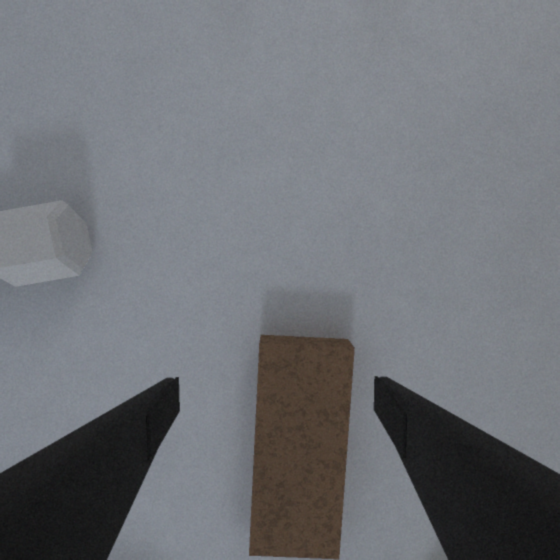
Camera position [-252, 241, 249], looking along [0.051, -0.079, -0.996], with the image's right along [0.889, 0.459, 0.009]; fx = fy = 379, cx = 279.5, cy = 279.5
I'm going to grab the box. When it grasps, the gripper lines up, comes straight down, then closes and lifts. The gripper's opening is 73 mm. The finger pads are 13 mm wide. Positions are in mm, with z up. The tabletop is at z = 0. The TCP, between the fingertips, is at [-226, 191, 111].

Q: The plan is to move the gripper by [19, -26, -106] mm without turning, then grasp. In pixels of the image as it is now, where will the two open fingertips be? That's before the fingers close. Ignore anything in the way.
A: [228, 376] and [338, 376]

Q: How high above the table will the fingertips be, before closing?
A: 5 mm

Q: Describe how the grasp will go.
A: A finger hits the box on the way in.

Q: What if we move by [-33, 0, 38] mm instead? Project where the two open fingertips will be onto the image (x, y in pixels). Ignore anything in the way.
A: [35, 395] and [304, 394]

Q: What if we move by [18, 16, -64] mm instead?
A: [252, 337] and [386, 336]

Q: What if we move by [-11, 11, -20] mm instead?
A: [178, 341] and [350, 341]
